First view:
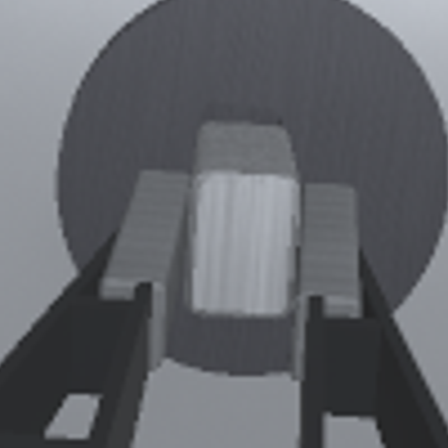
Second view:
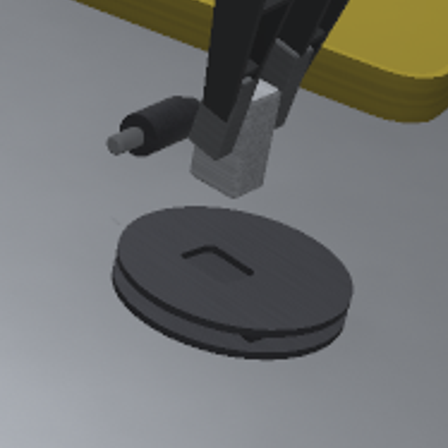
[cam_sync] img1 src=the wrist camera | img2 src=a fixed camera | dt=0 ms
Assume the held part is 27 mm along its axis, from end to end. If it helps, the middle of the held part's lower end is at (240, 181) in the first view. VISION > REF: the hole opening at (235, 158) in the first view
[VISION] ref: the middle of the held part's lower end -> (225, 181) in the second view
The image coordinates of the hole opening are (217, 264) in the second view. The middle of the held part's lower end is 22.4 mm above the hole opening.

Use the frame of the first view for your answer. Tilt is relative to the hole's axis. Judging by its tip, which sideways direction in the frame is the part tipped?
Right
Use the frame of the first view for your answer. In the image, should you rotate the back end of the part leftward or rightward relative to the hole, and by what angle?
Rightward, 4°
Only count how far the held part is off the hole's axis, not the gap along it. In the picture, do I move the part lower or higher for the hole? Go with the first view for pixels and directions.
Move it lower in the picture.
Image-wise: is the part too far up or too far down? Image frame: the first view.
Too far up
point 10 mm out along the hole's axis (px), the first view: (241, 175)
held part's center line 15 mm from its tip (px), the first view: (241, 216)
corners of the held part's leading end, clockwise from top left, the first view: (204, 126), (282, 131), (275, 236), (197, 232)
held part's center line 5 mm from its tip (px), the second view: (229, 163)
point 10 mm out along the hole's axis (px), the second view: (226, 228)
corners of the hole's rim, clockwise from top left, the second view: (177, 254), (211, 243), (257, 273), (223, 285)
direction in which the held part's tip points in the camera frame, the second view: [-0.06, 0.83, 0.56]
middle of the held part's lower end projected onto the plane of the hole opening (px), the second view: (206, 261)
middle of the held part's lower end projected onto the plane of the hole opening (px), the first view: (226, 142)
